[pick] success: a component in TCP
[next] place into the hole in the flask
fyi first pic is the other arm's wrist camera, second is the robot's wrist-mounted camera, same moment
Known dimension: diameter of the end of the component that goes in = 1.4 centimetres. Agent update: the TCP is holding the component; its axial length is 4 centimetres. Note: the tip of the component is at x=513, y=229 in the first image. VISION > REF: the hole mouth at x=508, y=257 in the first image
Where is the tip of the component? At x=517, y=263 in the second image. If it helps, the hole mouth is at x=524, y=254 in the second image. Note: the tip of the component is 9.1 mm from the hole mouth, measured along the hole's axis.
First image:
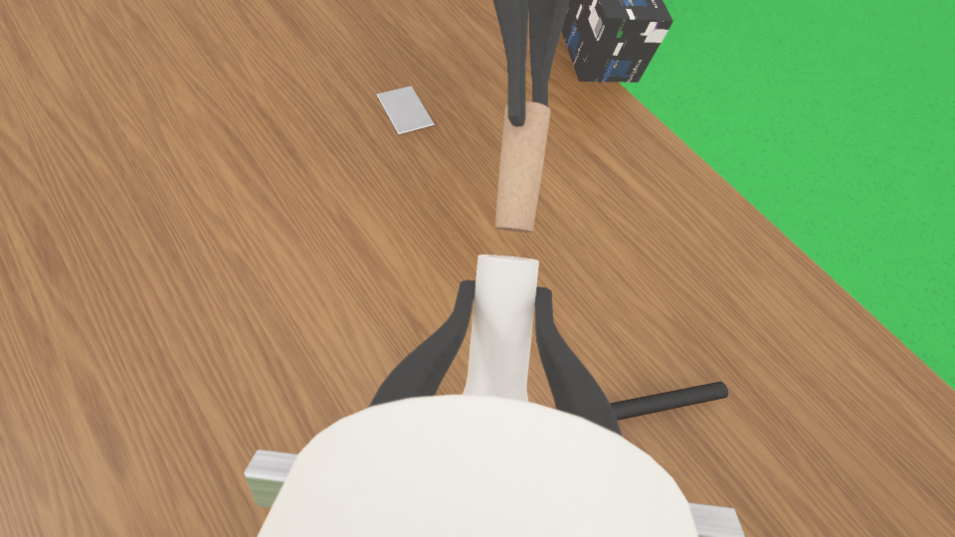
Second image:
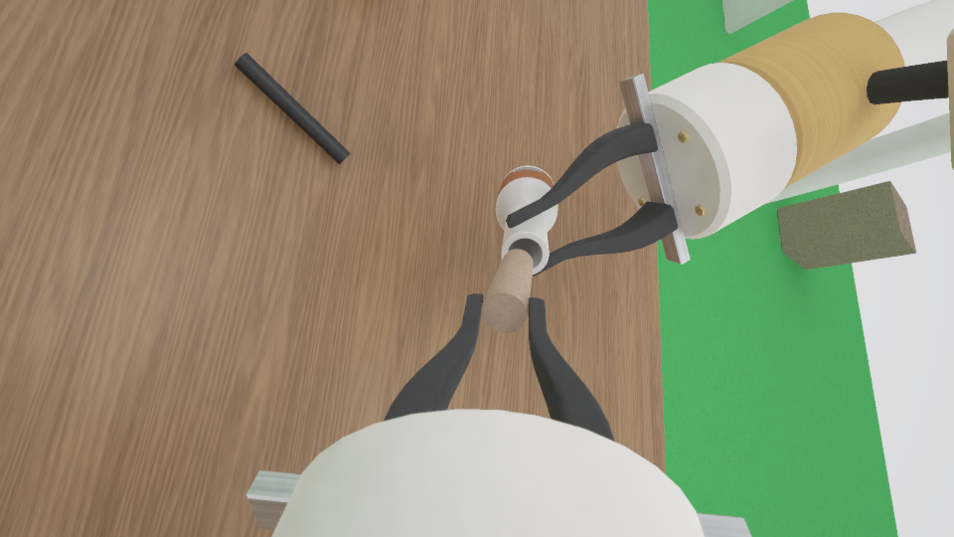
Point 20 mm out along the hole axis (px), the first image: x=514, y=195
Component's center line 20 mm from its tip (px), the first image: x=520, y=169
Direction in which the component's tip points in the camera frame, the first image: [-0.12, 0.99, 0.00]
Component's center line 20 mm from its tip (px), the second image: x=511, y=285
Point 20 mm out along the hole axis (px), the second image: x=524, y=274
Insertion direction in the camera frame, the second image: [0.11, -0.41, 0.91]
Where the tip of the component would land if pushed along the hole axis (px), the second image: x=518, y=254
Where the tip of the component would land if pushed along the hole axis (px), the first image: x=511, y=257

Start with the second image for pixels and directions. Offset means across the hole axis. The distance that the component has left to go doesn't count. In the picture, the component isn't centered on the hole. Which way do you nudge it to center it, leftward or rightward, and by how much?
Rightward, 2.8 mm

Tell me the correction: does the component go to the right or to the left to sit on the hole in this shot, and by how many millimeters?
To the right, 2.8 millimeters

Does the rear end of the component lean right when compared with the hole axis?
No

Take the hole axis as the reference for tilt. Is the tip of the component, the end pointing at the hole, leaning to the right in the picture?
Yes

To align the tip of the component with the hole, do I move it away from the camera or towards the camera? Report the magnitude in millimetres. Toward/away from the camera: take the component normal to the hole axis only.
0.2 mm towards

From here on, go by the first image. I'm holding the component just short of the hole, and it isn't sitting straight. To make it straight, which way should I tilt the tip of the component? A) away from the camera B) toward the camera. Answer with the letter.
A

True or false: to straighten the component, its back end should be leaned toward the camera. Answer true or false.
true
